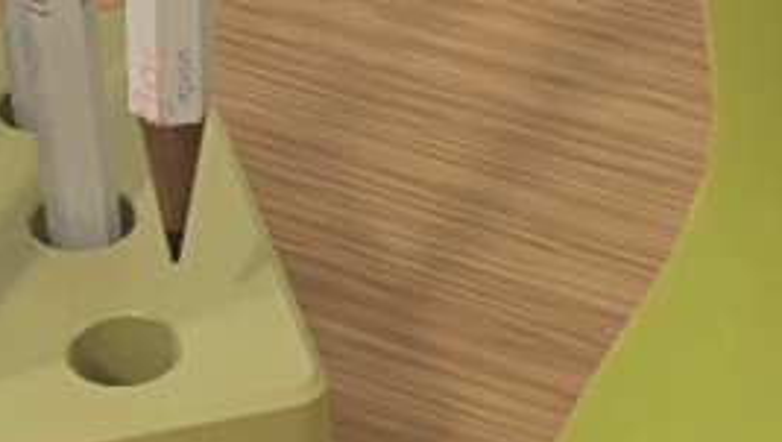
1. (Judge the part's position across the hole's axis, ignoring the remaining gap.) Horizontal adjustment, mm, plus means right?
-5.3 mm
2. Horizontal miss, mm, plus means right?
5.3 mm
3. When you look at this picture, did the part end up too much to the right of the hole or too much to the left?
right
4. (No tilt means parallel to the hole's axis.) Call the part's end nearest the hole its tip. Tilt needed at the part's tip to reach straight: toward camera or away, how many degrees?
Away, 2°
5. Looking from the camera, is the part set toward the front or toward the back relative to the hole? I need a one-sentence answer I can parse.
It is set toward the front.
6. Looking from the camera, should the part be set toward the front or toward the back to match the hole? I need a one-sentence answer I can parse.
It should be set toward the back.
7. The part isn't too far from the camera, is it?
No, it isn't.
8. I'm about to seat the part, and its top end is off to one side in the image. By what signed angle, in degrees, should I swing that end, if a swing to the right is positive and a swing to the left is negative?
-3°
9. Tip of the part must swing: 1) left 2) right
2
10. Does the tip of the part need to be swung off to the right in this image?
Yes.
